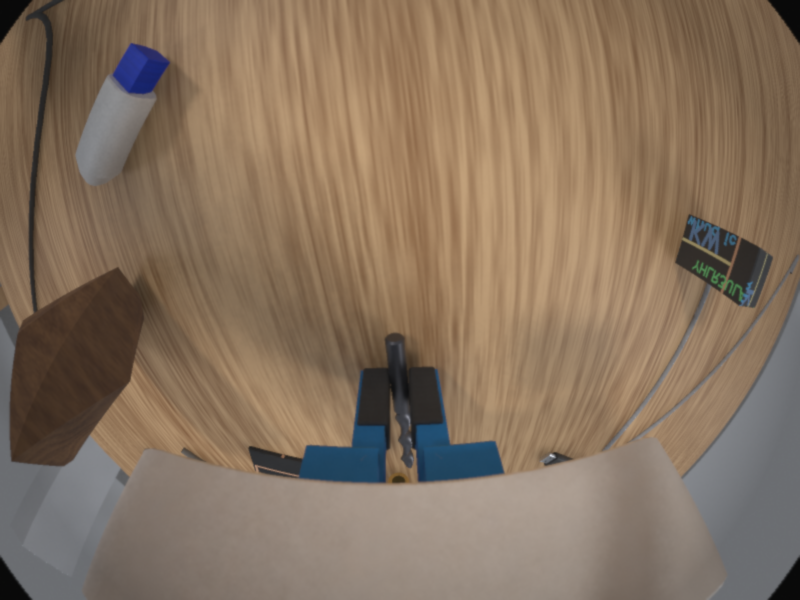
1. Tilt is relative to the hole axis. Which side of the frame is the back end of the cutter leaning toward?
Left
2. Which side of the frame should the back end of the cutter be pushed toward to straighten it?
Right
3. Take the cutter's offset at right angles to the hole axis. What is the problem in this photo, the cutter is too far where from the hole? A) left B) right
B
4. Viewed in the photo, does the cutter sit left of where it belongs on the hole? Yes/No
No
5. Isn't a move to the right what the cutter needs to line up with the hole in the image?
No
